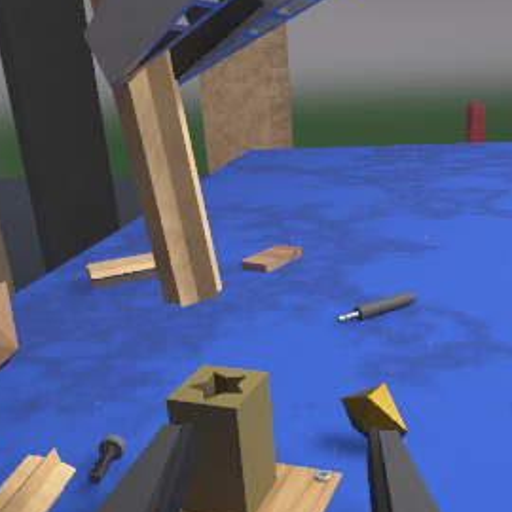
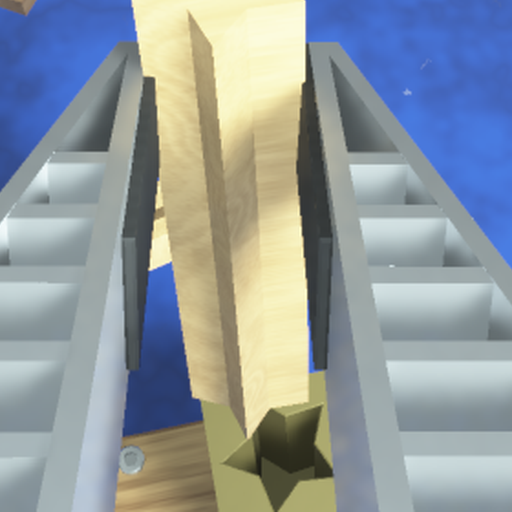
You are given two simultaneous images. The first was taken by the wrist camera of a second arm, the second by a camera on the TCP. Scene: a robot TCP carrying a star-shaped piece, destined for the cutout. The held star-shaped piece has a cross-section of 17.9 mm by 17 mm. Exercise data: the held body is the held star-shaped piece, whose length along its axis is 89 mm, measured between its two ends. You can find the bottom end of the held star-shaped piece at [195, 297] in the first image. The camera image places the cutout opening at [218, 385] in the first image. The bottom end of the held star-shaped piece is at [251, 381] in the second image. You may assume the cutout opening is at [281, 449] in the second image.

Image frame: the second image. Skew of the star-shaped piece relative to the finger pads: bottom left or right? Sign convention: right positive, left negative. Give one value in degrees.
3

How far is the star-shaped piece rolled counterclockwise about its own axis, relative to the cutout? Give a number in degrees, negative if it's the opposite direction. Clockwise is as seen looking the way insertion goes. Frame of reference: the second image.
4

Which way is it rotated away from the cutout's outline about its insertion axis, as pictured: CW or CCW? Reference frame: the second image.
CCW

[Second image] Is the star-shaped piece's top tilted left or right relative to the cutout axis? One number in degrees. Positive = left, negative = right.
-2

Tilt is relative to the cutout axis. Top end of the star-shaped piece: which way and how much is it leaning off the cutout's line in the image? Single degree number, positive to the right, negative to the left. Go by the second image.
2°

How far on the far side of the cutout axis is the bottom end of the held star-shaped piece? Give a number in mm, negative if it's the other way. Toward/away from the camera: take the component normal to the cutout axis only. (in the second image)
2.3

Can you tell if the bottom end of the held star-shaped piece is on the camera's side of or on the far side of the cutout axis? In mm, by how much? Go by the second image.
2.3 mm to the far side

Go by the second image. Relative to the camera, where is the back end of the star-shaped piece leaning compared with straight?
Away from the camera

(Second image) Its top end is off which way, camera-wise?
Away from the camera.

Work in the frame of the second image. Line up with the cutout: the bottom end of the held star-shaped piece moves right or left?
right
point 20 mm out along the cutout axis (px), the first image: [212, 327]
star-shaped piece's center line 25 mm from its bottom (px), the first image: [176, 214]
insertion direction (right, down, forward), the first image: [0.05, 0.92, 0.40]
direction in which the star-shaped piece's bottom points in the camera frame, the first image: [0.17, 0.93, 0.31]
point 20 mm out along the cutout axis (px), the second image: [278, 414]
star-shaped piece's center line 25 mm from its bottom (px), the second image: [244, 298]
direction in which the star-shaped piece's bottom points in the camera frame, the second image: [0.03, 0.71, 0.70]
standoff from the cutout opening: 30.5 mm
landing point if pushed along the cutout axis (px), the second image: [259, 438]
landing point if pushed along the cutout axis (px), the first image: [206, 388]

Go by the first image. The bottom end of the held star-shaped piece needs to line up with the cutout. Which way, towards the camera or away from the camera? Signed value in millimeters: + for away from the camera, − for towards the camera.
1.7

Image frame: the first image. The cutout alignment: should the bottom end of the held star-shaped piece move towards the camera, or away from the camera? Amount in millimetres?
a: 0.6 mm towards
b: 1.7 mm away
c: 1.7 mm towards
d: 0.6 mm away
b
